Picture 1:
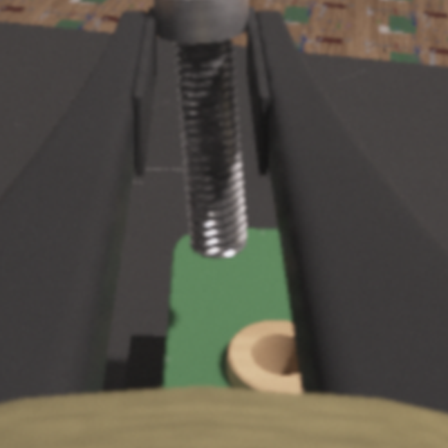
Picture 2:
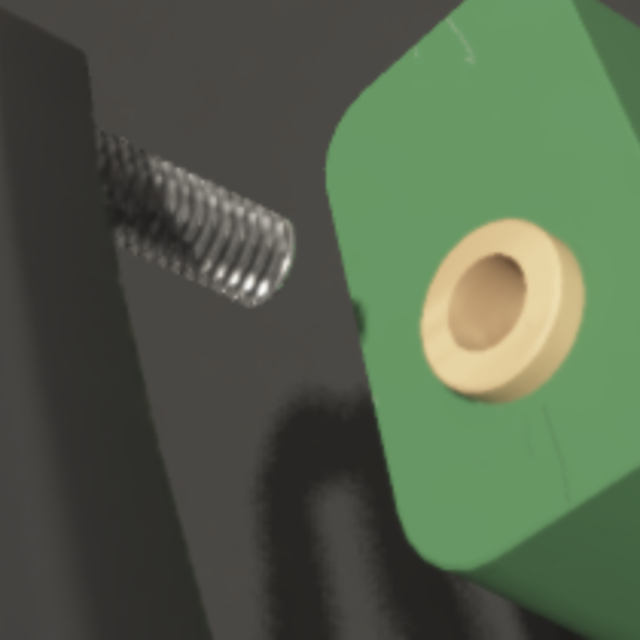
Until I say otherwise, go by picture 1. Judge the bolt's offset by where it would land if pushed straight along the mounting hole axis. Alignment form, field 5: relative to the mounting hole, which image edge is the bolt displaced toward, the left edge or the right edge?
Left edge
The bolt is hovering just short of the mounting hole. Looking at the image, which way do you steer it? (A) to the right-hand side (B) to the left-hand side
A
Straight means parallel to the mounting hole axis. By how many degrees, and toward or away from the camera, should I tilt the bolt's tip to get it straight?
3 degrees, away from the camera.
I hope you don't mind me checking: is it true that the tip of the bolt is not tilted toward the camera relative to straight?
No
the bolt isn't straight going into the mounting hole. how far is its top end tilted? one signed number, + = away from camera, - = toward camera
+3°
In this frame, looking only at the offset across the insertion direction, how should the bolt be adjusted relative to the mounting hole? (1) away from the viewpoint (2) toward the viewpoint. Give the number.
2
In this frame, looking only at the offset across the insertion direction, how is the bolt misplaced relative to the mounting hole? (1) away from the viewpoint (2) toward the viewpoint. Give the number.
1
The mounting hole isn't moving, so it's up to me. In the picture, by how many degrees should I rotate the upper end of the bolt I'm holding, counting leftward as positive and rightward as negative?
-6°
